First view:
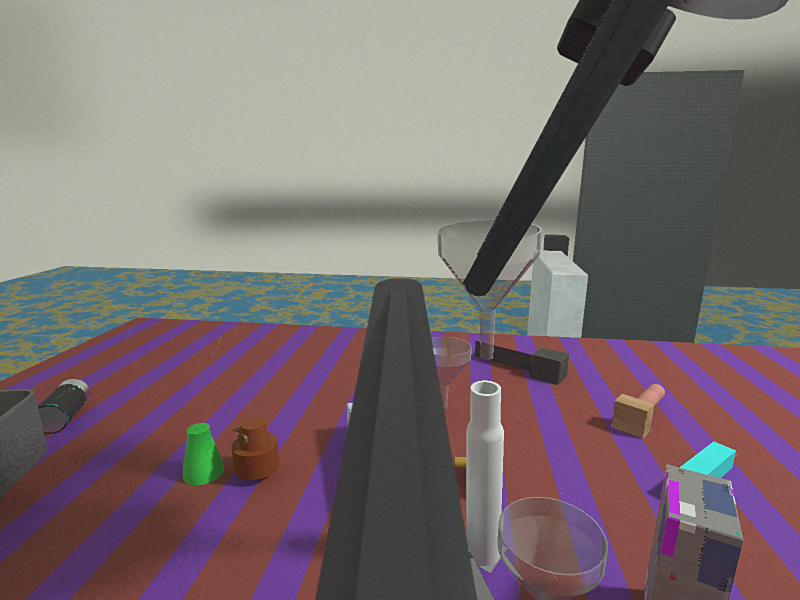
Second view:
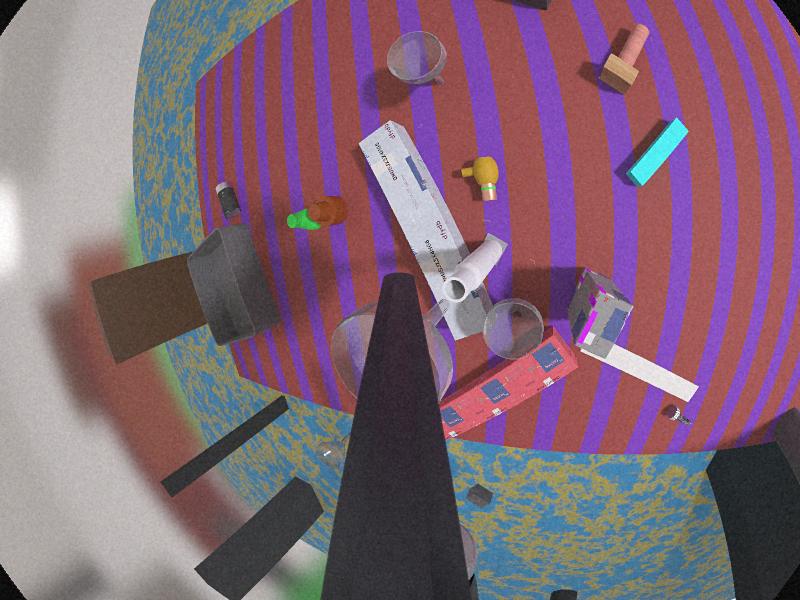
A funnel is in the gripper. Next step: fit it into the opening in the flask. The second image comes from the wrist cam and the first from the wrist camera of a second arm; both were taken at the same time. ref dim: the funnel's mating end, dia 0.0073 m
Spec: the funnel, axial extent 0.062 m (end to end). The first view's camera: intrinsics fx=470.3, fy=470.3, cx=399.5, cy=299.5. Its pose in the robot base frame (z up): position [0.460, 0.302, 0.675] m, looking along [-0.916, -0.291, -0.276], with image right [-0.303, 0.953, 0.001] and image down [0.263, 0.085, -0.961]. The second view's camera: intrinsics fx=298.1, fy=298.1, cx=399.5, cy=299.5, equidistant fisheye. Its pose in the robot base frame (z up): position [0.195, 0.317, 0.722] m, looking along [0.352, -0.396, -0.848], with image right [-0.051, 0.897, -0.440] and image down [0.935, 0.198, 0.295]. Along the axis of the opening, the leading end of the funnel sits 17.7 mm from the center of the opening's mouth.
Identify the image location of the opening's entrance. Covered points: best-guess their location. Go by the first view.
(485, 388)
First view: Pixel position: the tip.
(486, 357)
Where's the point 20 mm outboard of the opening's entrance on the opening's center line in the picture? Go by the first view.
(486, 351)
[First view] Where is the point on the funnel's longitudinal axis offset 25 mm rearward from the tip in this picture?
(487, 308)
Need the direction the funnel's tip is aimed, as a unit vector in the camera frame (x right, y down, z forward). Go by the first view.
[0.05, 0.94, 0.34]
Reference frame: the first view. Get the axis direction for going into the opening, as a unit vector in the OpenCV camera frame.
[0.05, 0.94, 0.33]
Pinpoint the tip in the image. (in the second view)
(444, 304)
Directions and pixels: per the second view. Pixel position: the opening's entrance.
(454, 289)
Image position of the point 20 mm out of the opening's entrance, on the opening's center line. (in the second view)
(442, 303)
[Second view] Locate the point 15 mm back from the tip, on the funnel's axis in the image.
(433, 316)
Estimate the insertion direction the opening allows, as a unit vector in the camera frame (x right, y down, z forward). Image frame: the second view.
[0.47, -0.36, 0.81]
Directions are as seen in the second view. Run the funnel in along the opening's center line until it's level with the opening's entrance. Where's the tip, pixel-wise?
(455, 292)
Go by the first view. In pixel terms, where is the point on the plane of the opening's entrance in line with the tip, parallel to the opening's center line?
(486, 389)
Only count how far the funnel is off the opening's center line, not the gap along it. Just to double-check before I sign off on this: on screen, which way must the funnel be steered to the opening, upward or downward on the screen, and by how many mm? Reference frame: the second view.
Upward, 2 mm
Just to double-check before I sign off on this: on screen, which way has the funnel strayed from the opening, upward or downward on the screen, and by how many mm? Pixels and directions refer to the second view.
Downward, 2 mm
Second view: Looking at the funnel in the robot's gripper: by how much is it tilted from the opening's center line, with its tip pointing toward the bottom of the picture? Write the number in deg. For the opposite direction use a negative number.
0
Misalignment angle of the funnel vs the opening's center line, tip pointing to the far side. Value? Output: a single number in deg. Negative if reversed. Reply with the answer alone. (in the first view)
0
